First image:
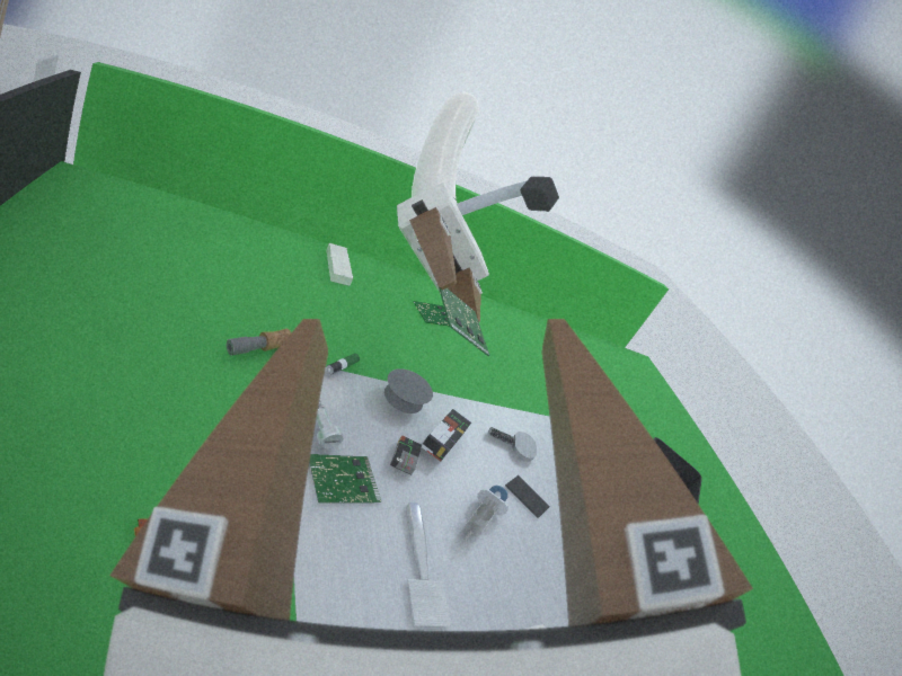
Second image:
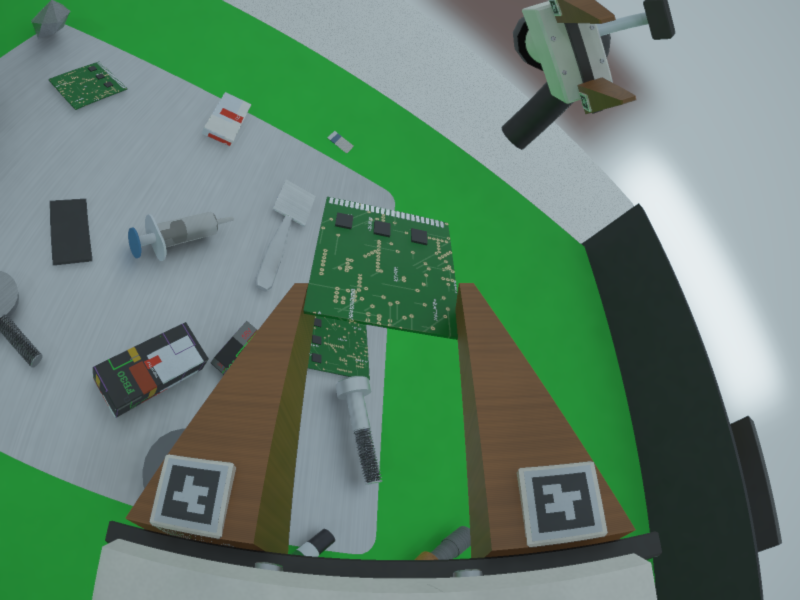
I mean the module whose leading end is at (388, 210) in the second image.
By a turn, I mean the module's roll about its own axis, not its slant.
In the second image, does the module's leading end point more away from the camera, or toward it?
away
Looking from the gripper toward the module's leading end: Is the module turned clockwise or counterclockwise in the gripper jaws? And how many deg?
16° clockwise
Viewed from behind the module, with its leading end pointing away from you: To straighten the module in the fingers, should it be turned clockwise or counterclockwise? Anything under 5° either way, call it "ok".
counterclockwise
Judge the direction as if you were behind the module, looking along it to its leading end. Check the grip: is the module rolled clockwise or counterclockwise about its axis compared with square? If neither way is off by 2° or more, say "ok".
clockwise
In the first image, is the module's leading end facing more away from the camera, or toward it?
toward
